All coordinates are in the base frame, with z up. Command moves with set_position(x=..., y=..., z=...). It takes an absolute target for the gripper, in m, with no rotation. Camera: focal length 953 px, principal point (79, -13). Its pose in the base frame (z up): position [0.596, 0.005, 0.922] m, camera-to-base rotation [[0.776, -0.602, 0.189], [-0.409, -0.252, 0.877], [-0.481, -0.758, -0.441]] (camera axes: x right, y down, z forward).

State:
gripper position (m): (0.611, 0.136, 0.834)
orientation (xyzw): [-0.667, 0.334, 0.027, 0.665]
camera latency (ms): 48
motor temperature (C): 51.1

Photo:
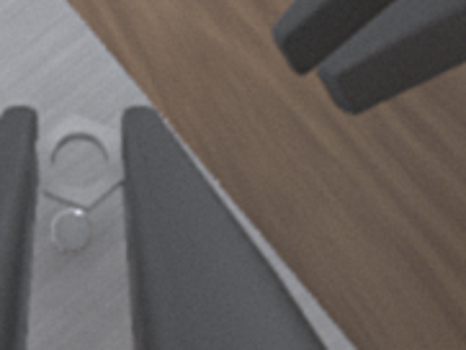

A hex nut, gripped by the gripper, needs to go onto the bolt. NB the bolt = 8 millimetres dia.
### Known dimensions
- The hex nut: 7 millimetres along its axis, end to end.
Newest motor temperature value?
51.1 C

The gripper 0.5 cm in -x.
set_position(x=0.606, y=0.136, z=0.834)

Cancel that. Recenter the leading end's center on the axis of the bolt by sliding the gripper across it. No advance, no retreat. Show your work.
Now at (0.611, 0.136, 0.834)
Move by (-0.006, -0.004, -0.005)
x: 0.611 - 0.006 = 0.605
y: 0.136 - 0.004 = 0.132
z: 0.834 - 0.005 = 0.829
Final answer: set_position(x=0.605, y=0.132, z=0.829)
